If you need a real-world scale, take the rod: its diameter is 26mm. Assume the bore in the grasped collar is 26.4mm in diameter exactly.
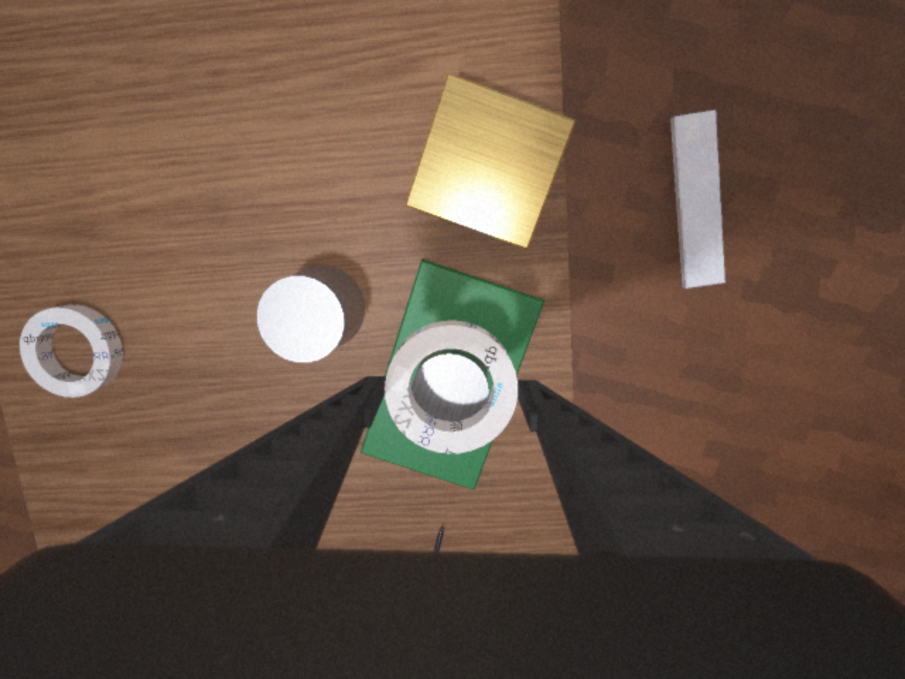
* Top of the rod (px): [449, 391]
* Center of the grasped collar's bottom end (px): [451, 382]
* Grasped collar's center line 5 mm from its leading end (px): [451, 386]
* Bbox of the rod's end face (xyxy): [411, 354, 488, 428]
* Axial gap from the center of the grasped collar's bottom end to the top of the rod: 7.6 mm
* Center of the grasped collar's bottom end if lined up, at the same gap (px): [448, 399]
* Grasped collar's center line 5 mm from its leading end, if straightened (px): [450, 387]
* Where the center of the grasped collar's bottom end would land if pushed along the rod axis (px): [452, 375]
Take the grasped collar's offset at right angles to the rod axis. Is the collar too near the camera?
Yes
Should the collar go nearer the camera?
No
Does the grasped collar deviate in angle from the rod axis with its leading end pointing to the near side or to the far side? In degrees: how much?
Far side, 1 degree
